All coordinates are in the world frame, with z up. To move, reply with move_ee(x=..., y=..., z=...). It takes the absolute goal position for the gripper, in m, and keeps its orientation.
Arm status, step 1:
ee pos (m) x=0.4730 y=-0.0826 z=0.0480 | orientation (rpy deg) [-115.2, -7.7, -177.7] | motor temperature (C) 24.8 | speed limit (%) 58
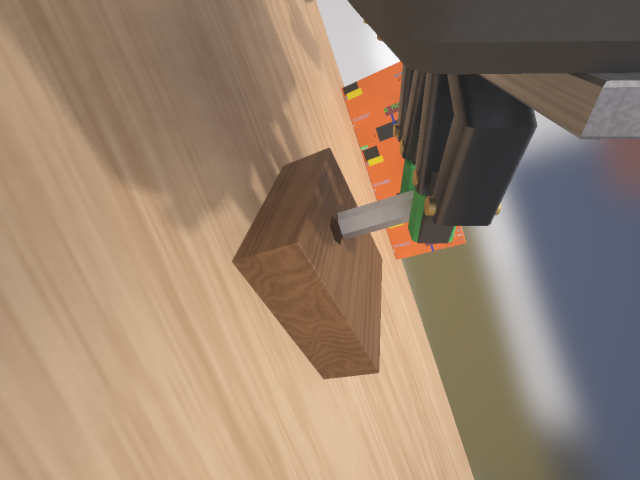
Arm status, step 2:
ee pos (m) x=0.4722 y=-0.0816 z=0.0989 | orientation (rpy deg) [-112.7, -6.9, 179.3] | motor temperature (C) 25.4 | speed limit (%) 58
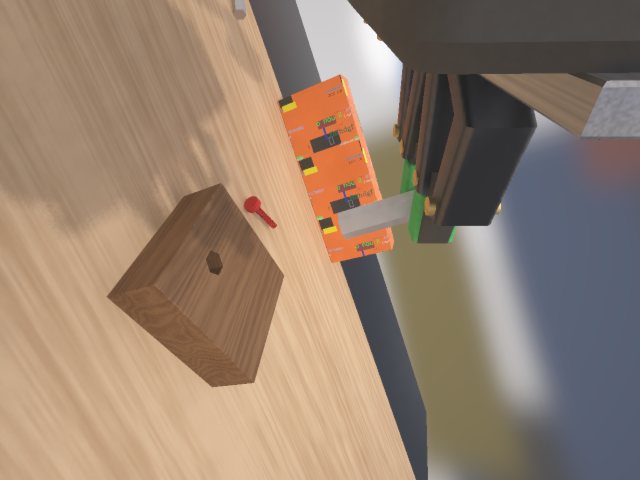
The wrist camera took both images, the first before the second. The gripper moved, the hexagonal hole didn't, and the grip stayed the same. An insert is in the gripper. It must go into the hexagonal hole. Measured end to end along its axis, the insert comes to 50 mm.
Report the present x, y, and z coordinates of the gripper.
x=0.4722 y=-0.0816 z=0.0989
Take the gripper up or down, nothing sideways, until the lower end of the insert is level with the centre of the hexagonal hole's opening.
move_ee(x=0.4722, y=-0.0816, z=0.0475)
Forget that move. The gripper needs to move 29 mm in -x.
move_ee(x=0.4432, y=-0.0816, z=0.0989)
